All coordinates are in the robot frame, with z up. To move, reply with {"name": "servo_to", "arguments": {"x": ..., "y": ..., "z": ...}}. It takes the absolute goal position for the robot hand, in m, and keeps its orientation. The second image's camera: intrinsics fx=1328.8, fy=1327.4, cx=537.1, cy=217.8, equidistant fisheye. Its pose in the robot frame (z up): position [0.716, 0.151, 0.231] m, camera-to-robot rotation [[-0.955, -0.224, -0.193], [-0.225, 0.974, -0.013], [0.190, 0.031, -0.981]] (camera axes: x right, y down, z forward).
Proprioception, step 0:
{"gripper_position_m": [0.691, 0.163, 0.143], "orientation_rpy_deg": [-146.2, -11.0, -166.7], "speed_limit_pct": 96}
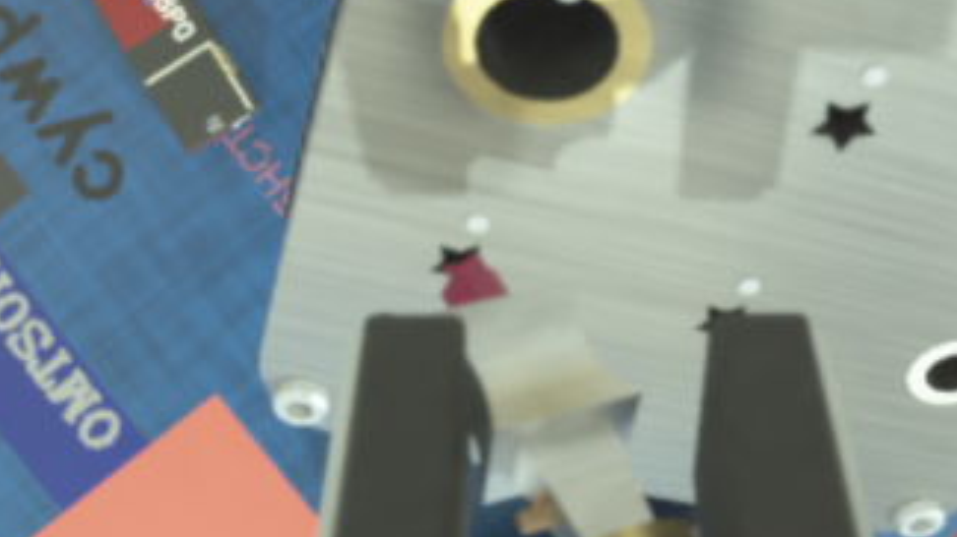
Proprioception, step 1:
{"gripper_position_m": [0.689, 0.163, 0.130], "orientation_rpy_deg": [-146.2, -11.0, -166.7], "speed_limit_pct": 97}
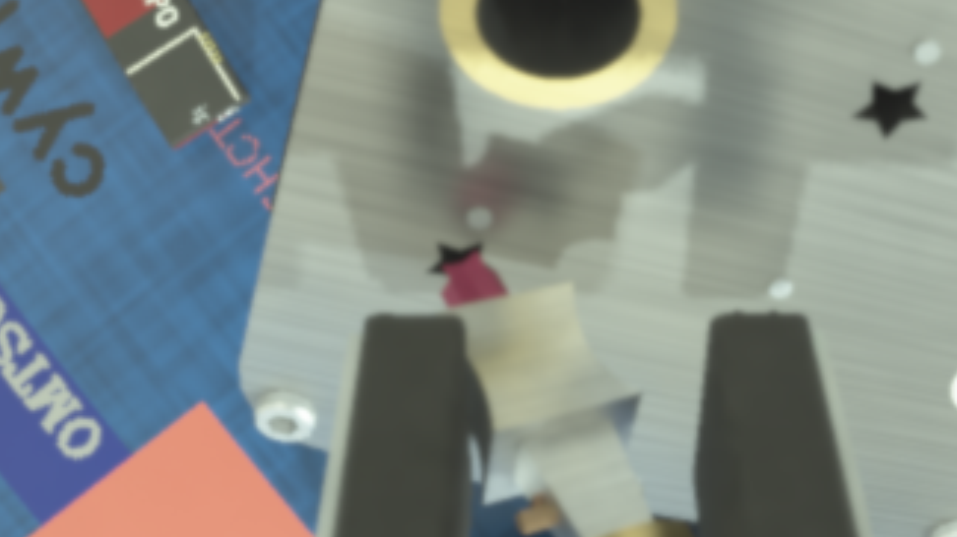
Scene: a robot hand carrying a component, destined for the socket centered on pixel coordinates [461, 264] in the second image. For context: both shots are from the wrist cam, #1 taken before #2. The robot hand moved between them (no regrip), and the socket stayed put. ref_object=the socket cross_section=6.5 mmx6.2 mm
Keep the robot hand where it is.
{"name": "servo_to", "arguments": {"x": 0.689, "y": 0.163, "z": 0.130}}
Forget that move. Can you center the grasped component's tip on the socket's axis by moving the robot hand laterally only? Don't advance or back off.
{"name": "servo_to", "arguments": {"x": 0.689, "y": 0.165, "z": 0.128}}
